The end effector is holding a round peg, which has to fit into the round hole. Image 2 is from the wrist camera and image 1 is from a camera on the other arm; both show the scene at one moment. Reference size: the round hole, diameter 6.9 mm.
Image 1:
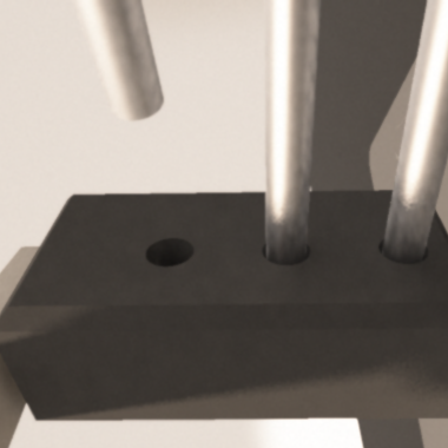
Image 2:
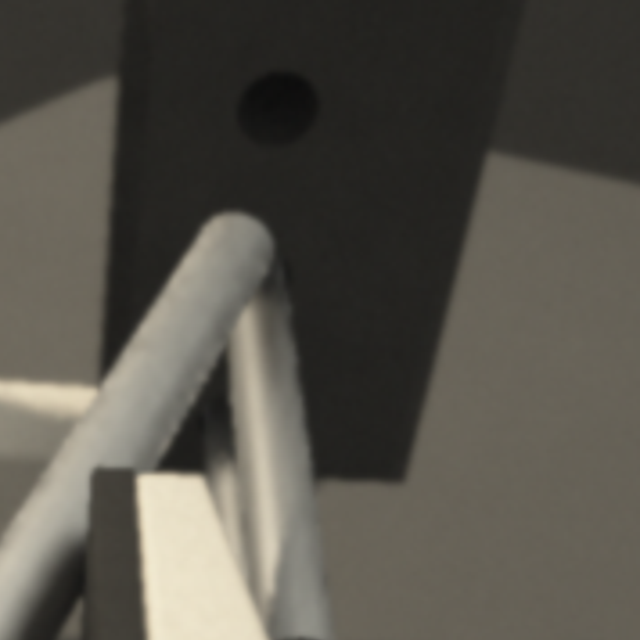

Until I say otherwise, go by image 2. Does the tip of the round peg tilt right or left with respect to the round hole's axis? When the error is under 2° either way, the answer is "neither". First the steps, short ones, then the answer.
Tip at [236, 248]
30 mm back along its center line: [96, 476]
If it were straight, that would be at [261, 505]
The difference has a component of 159.0 px left
At about 16.52 px/mm, that's 159.0 / 16.52 = 9.6 mm
Its tail end leans asin(9.6 / 30) = 19° that way, so its tip points right
So: Right
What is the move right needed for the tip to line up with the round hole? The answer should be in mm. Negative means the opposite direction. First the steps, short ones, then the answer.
Tip at [236, 248], round hole at [277, 110]
Gap along the axis ≈ 22.7 mm
Pushed straight in, it lands at [222, 111]
Its miss has a component of 54.6 px left
Scale that way ≈ 12.03 px/mm
Offset = 54.6 / 12.03 = 4.5 mm
So: 4.5
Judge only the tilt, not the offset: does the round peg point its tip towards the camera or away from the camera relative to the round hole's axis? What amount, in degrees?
Away, 5°
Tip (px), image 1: [136, 101]
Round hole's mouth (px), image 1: [169, 251]
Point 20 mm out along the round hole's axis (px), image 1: [146, 111]
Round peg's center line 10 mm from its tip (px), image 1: [109, 6]
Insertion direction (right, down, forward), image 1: [0.02, 0.76, 0.65]
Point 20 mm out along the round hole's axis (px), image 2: [296, 228]
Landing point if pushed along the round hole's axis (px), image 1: [166, 272]
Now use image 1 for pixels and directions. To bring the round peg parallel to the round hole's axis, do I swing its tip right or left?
Left
